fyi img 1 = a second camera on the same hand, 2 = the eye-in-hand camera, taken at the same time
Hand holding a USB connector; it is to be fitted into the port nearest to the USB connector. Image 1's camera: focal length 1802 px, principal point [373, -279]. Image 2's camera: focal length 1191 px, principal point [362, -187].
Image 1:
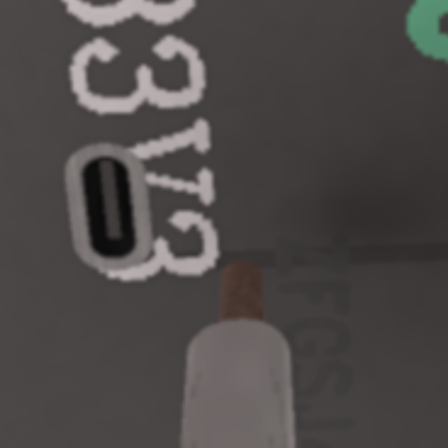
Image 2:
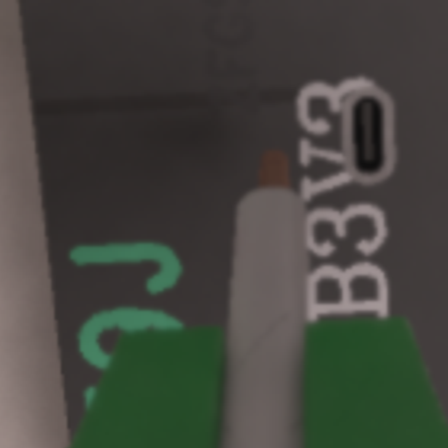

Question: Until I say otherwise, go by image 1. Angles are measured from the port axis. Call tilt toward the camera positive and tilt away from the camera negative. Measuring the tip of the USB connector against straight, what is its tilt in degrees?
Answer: -6°
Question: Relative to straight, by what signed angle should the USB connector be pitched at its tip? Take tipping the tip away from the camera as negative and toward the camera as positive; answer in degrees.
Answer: +6°
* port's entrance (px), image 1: [109, 208]
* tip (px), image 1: [244, 312]
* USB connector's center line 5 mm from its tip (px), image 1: [242, 369]
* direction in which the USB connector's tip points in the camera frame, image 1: [-0.04, -0.37, 0.93]
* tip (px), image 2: [275, 184]
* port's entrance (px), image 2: [368, 135]
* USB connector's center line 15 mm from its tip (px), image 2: [271, 306]
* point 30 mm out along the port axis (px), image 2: [391, 344]
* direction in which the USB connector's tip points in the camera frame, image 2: [-0.04, -0.37, 0.93]
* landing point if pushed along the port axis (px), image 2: [277, 133]
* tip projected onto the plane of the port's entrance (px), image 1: [248, 211]
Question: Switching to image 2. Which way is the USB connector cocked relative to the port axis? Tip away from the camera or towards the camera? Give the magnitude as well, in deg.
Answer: 6° towards
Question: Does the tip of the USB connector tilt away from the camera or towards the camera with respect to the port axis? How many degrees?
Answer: 6° towards
